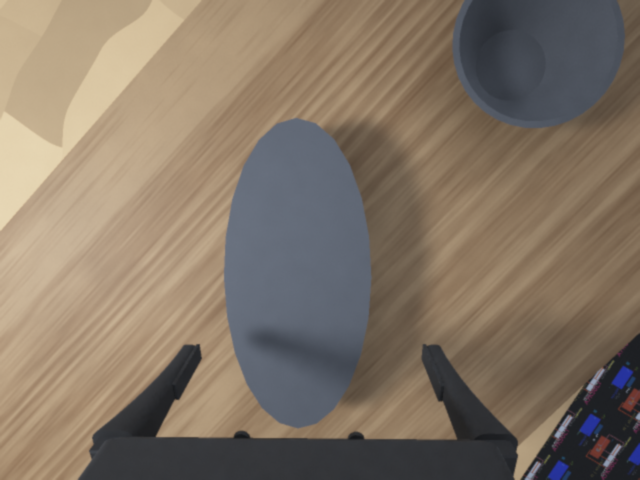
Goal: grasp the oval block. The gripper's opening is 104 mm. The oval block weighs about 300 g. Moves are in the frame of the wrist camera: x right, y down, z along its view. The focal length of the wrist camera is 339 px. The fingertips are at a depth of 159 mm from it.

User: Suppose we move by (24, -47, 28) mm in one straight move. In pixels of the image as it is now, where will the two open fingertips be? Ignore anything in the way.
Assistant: (262, 250) and (451, 248)

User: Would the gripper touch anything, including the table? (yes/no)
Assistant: yes

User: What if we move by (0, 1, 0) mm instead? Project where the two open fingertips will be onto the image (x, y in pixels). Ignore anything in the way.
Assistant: (200, 353) and (420, 353)

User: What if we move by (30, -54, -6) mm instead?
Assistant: (262, 238) and (493, 236)

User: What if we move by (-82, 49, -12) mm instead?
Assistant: (4, 469) and (238, 472)

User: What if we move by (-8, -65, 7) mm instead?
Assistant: (189, 215) and (400, 213)

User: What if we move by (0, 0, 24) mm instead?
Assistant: (216, 336) and (408, 336)

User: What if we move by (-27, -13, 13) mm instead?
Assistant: (157, 317) and (360, 317)

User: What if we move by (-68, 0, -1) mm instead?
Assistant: (56, 351) and (275, 351)
